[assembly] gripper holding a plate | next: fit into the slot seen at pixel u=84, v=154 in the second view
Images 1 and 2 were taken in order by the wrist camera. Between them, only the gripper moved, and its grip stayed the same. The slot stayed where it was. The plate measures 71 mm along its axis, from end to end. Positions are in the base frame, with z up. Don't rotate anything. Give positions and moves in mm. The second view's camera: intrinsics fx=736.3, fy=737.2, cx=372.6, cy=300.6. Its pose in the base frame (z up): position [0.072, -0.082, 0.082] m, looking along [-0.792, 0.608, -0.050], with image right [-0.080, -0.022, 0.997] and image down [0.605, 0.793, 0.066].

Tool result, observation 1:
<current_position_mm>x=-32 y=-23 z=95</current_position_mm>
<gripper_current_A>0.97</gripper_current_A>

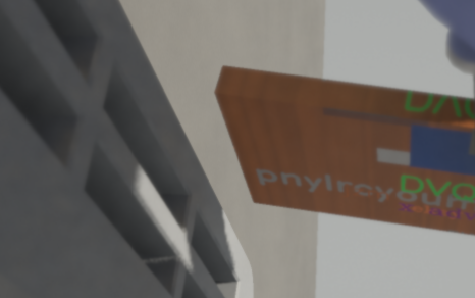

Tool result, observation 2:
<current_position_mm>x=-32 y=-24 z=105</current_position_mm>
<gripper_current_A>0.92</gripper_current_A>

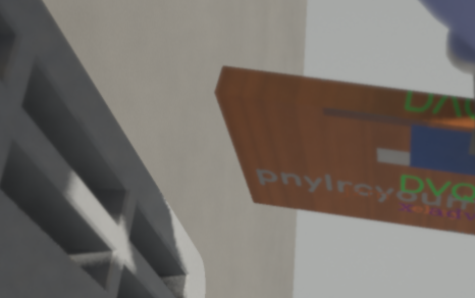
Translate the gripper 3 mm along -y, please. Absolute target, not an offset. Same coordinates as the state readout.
x=-32 y=-27 z=105
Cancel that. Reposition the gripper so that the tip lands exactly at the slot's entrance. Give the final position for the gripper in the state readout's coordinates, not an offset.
x=-16 y=-29 z=87
